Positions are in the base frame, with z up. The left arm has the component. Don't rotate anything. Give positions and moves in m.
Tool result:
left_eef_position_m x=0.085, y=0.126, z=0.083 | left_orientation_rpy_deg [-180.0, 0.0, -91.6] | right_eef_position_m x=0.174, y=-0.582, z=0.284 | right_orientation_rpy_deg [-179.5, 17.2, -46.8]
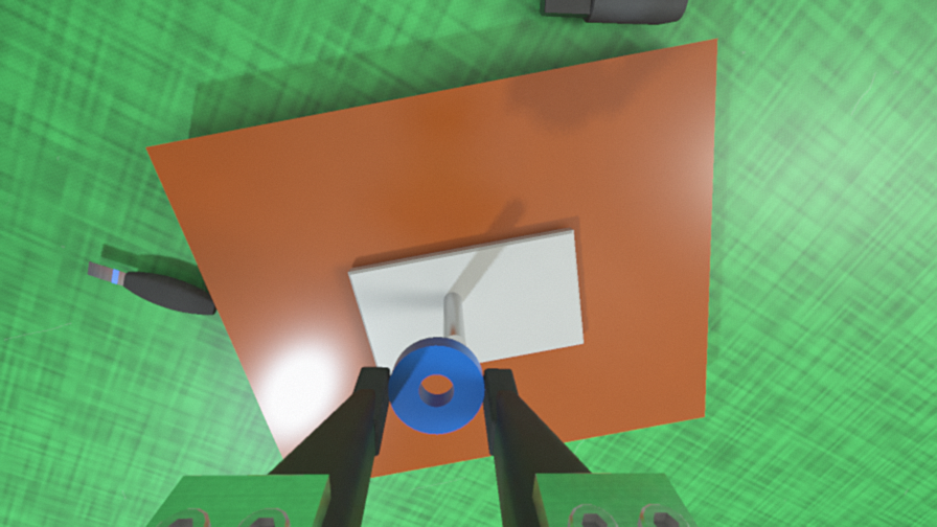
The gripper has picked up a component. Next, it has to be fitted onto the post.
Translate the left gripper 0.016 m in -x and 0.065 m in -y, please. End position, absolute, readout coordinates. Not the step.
x=0.069, y=0.061, z=0.083
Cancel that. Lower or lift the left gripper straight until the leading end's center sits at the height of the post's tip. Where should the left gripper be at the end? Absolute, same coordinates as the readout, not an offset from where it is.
x=0.085, y=0.126, z=0.057
